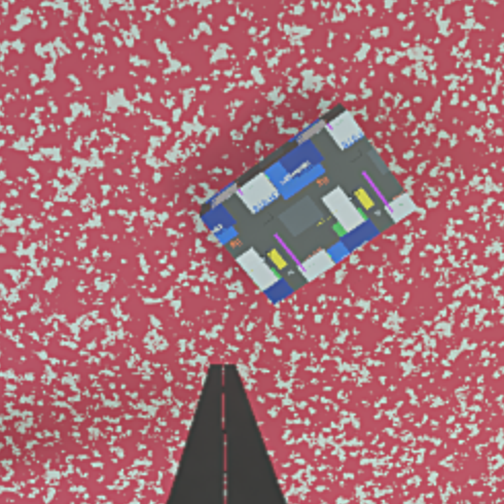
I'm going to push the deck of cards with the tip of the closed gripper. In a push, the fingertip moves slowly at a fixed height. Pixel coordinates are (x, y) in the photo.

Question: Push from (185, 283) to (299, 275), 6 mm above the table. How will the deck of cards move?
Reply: It slides, and turns counterclockwise by about 25° (seen from above).
